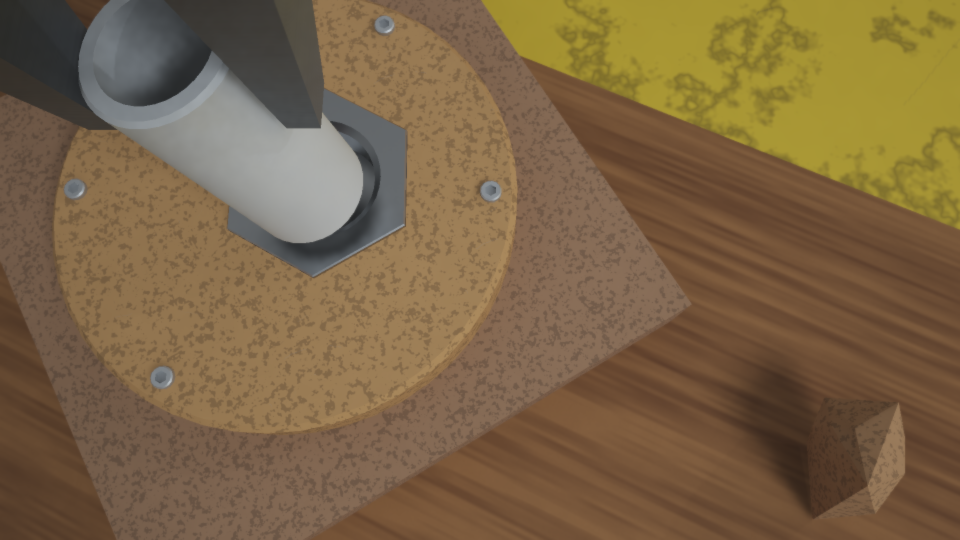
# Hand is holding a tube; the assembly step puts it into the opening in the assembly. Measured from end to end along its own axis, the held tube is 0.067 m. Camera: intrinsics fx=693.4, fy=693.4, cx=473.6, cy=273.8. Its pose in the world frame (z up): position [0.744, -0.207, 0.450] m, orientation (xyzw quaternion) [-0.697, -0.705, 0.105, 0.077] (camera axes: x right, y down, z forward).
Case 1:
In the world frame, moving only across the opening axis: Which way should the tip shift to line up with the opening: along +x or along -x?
-x
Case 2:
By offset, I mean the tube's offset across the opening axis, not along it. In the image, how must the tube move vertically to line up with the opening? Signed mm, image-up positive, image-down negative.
+6.3 mm
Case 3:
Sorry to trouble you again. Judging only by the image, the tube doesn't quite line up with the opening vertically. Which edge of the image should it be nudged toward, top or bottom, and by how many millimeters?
Top, 6.3 mm
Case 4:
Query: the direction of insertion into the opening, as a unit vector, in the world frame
[0.00, 0.00, -1.00]
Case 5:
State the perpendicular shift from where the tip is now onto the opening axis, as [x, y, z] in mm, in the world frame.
[-6.3, 0.2, 0.0]
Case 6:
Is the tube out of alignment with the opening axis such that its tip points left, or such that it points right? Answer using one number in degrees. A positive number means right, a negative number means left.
+8
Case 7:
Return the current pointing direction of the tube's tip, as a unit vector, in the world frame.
[0.00, 0.15, -0.99]
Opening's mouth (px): (317, 178)
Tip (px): (307, 187)
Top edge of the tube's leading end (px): (310, 133)
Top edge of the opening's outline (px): (320, 126)
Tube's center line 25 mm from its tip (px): (263, 147)
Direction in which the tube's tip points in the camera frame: [0.18, 0.26, 0.95]
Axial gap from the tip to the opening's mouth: 8.7 mm
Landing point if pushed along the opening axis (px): (315, 198)
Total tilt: 8°
